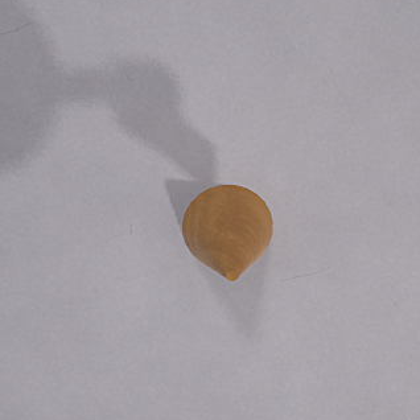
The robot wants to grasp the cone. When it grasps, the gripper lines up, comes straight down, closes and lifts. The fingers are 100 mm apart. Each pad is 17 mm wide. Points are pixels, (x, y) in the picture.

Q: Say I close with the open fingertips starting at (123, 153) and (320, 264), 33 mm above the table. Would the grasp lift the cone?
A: No
